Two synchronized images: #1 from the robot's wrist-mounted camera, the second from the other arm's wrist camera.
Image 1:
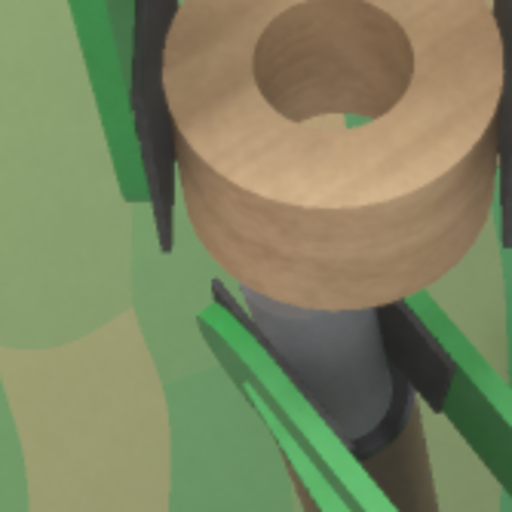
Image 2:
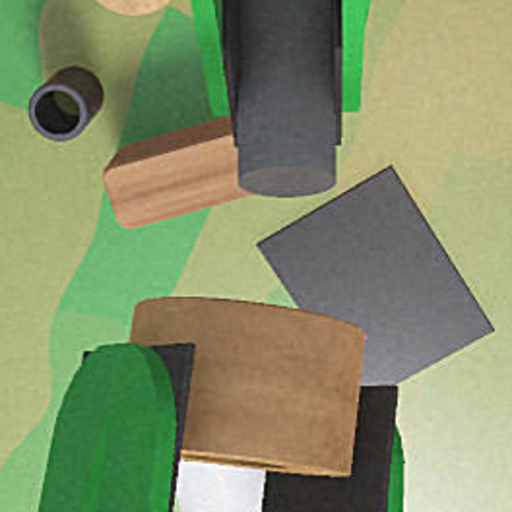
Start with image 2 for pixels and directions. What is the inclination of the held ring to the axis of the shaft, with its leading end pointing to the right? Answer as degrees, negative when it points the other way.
8
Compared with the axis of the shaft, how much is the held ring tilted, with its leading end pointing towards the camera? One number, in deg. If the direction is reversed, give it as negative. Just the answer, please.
4
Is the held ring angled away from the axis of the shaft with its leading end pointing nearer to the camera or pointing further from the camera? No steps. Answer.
nearer
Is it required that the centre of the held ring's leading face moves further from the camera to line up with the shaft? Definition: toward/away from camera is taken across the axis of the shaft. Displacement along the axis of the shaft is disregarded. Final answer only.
yes
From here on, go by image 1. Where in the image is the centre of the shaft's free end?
(298, 259)
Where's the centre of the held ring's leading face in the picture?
(339, 175)
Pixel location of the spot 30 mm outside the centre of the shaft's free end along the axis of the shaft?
(253, 108)
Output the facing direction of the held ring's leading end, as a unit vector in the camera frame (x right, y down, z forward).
[0.00, 0.43, 0.90]
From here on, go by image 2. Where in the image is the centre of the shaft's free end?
(287, 182)
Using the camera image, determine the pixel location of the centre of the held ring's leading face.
(250, 320)
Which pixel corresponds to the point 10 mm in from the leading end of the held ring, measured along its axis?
(239, 408)
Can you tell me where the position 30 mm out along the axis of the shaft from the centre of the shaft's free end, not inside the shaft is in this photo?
(290, 435)
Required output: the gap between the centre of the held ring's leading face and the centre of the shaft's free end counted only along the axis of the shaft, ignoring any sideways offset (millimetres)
17.4
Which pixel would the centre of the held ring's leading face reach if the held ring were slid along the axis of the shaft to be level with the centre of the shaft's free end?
(249, 174)
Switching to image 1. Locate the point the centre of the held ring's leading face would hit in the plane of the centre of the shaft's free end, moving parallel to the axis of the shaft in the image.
(357, 256)
